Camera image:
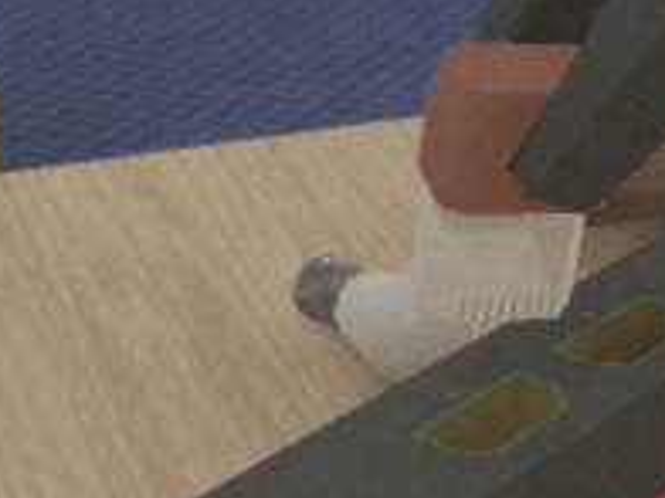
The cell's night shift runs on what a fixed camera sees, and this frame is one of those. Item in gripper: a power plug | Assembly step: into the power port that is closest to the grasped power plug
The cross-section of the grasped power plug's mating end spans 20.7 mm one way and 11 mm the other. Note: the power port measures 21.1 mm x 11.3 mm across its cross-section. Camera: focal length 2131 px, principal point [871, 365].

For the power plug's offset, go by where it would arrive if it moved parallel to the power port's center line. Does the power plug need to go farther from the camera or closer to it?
Closer to the camera, by 4 mm.

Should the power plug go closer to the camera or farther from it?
Closer

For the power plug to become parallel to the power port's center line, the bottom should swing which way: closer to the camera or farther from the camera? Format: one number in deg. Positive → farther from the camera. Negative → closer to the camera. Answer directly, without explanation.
-6.9

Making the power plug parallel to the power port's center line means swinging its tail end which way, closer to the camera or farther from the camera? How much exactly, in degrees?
farther, 6.9°

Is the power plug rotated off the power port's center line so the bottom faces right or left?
left

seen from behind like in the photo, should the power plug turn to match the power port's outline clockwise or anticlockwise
anticlockwise

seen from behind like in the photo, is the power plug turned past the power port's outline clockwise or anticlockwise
clockwise
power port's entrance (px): [499, 415]
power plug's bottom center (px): [493, 298]
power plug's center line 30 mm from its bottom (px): [525, 104]
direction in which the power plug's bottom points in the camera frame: [-0.23, 0.81, 0.54]
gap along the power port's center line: 16 mm
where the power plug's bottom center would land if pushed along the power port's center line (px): [496, 403]
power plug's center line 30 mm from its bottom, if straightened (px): [487, 90]
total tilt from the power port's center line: 11.4°
